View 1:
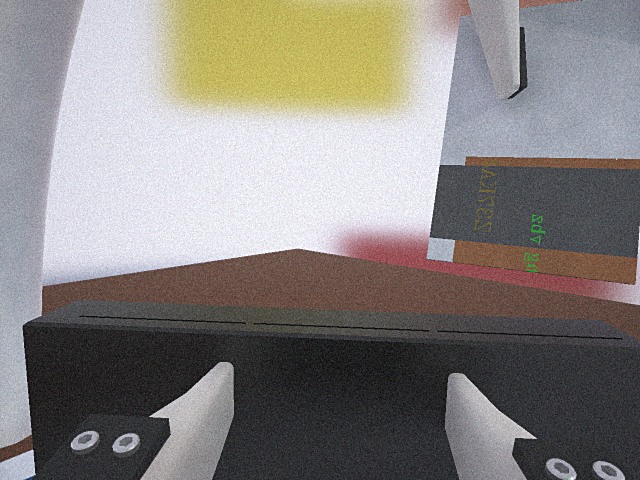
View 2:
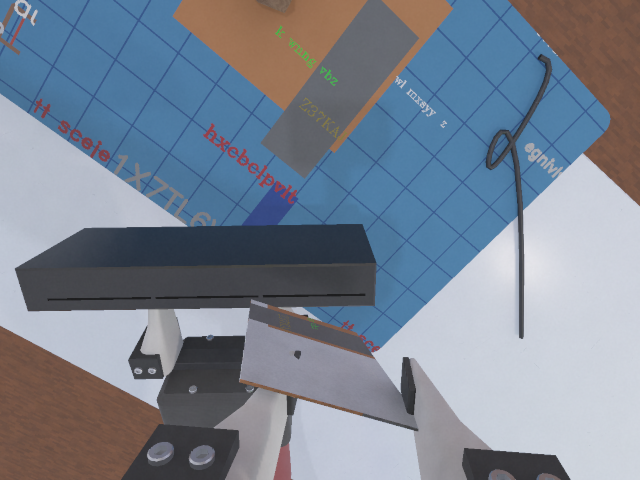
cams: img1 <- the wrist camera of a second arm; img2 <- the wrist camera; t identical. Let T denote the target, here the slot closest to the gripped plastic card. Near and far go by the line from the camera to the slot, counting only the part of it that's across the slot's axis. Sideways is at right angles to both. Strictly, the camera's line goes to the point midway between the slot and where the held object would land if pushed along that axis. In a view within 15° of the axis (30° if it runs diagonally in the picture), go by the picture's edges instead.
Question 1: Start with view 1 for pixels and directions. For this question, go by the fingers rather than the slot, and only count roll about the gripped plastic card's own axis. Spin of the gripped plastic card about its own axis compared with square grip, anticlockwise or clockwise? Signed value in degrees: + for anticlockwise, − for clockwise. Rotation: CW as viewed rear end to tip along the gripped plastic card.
-18
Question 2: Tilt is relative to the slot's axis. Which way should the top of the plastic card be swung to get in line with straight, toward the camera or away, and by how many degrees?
Toward the camera, 17°
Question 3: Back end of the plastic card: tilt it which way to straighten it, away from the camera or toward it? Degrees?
Toward the camera, 17°
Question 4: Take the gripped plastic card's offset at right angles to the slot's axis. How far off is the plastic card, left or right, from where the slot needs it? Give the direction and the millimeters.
4 mm left
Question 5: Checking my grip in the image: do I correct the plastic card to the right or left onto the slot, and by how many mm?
Right, 4 mm
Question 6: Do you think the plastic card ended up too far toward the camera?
Yes
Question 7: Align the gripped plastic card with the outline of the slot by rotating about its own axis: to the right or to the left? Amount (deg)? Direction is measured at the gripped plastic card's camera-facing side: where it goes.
right, 22 deg
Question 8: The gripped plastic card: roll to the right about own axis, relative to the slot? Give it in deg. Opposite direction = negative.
-22
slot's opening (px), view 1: (528, 334)
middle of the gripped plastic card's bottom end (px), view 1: (520, 270)
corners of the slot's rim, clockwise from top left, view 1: (439, 330), (618, 337), (621, 339), (440, 332)
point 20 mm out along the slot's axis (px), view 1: (535, 269)
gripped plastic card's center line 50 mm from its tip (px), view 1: (537, 110)
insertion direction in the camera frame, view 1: [-0.02, 0.99, 0.14]
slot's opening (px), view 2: (314, 295)
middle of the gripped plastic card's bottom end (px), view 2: (304, 317)
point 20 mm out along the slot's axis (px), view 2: (314, 315)
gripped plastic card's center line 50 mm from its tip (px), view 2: (319, 356)
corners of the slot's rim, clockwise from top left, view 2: (264, 295), (363, 293), (363, 295), (264, 297)
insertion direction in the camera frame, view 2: [-0.01, -0.35, 0.94]
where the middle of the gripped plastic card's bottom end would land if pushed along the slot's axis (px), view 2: (305, 297)
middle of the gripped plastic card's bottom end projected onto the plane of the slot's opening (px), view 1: (514, 335)
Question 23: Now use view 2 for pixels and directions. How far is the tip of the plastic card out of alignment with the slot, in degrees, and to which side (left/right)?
7 degrees, left
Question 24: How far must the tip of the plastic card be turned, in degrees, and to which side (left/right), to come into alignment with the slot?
7 degrees, right
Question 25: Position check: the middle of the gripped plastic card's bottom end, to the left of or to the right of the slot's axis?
left
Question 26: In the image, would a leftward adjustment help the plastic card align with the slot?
No
